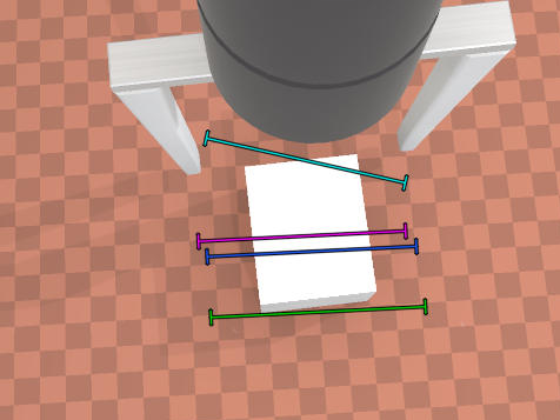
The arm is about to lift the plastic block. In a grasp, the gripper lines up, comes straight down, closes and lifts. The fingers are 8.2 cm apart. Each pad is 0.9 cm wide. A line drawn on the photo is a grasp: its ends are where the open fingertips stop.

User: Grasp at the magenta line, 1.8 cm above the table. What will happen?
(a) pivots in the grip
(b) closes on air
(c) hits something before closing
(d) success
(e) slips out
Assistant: d
